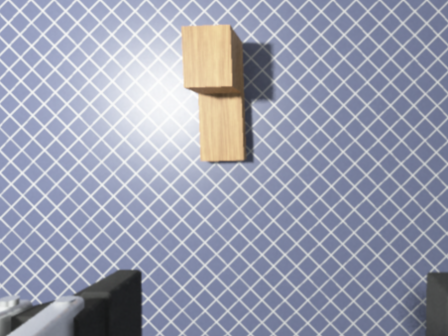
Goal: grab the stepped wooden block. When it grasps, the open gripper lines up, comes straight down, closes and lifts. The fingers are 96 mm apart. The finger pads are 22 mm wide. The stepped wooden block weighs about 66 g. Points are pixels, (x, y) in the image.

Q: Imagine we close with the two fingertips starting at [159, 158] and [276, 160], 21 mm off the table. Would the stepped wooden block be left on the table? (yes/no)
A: yes
